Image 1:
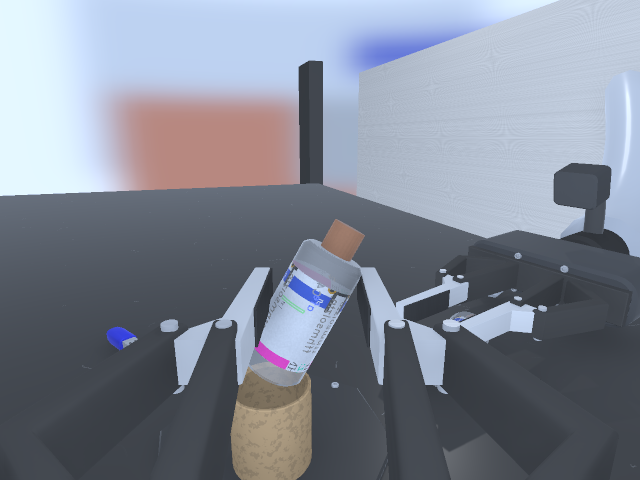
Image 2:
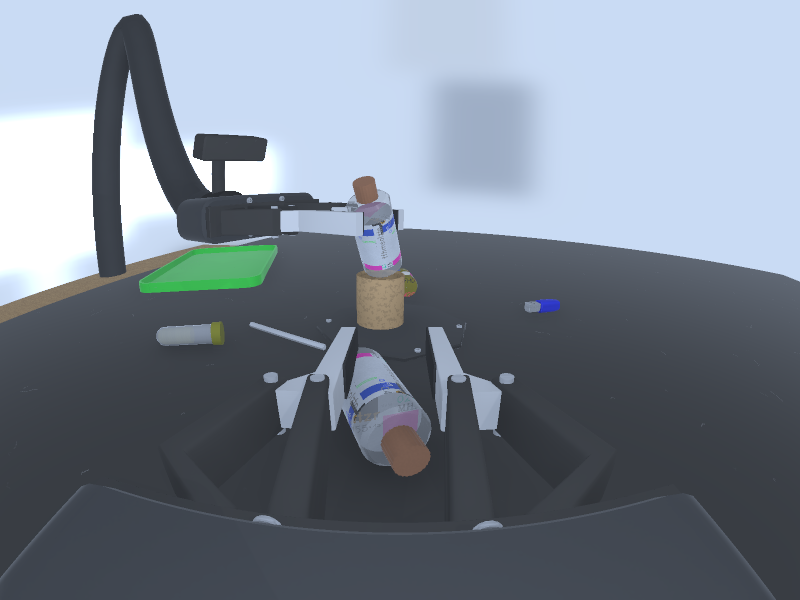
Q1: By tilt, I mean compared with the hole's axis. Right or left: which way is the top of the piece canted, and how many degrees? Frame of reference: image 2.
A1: Left, 11.1 degrees
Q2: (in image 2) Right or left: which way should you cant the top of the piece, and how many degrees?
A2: Right, 11.1 degrees
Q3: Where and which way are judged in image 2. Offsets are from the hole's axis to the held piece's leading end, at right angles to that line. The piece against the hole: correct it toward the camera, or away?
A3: away
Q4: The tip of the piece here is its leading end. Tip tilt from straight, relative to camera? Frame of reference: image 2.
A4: 28.1° away from the camera.
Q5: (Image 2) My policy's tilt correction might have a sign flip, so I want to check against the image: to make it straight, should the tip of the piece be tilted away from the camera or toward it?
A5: The tip should be tilted toward the camera.
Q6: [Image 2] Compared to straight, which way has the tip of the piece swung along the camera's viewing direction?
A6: Away from the camera
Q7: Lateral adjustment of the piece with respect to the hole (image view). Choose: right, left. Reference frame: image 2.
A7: Left
